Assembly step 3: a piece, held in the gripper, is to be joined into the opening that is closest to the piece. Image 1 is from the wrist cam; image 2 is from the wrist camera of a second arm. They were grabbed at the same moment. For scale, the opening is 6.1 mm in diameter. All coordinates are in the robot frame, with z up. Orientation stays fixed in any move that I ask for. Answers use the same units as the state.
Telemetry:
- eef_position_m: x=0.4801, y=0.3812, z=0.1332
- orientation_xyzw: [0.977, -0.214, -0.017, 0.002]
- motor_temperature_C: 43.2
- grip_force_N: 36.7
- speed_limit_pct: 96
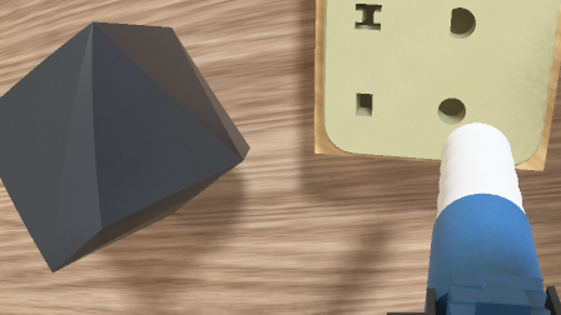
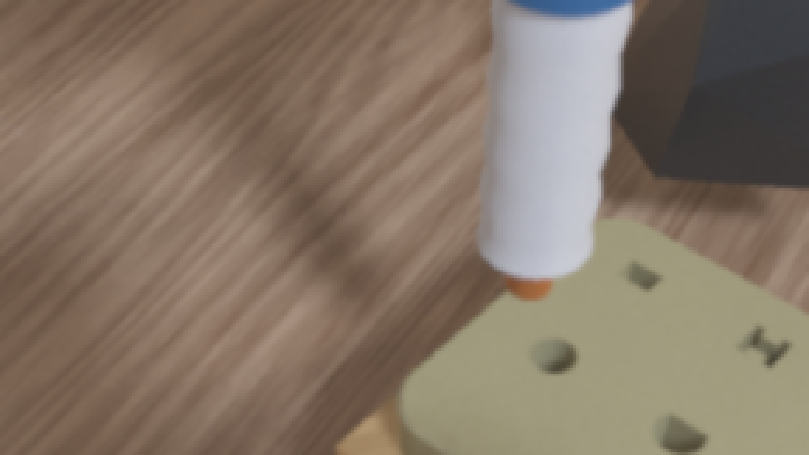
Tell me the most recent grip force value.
36.7 N
